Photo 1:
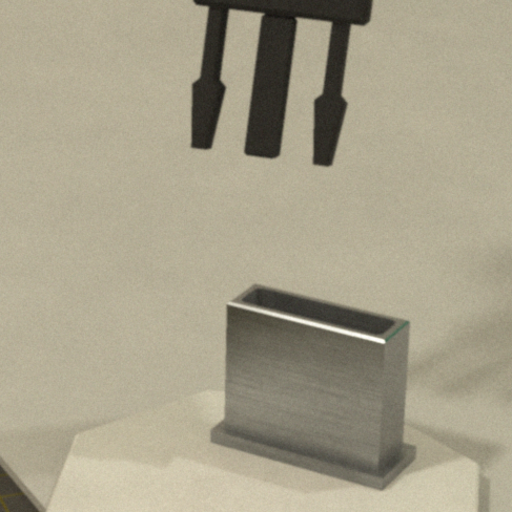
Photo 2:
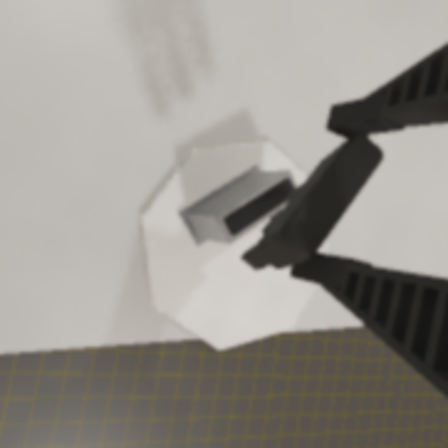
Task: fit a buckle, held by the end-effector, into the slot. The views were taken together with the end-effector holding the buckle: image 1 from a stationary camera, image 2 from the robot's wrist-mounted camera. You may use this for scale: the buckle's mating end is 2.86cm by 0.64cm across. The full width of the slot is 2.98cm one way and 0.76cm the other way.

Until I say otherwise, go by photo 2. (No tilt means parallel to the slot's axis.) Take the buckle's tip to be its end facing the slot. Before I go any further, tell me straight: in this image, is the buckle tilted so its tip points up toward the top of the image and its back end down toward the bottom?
No

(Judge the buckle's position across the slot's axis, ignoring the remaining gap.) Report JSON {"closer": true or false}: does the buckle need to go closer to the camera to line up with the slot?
{"closer": false}

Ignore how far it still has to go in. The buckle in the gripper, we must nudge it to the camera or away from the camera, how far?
Away from the camera, 9.8 mm.

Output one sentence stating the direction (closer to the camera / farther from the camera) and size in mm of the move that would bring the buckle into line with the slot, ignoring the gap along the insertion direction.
Move it 9.8 mm farther from the camera.

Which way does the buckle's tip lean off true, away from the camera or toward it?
Away

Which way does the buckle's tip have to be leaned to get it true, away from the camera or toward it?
Toward

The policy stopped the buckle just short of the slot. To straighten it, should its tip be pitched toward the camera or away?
Its tip should be pitched toward the camera.

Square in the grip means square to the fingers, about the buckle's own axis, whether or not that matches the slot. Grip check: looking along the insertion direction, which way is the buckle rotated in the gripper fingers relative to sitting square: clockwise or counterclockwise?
Clockwise

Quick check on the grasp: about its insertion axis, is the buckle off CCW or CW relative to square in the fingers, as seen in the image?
CW

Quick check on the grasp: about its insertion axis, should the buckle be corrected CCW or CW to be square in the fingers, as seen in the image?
CCW

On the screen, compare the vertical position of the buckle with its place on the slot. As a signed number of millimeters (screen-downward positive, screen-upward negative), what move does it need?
-7.7 mm

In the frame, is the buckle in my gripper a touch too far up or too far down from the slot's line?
down

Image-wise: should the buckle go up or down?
Up

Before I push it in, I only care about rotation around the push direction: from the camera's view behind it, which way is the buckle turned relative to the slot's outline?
Counterclockwise

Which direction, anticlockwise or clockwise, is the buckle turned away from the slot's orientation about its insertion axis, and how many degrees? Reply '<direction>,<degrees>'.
anticlockwise,17

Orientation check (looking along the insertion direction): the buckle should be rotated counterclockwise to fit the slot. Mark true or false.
False
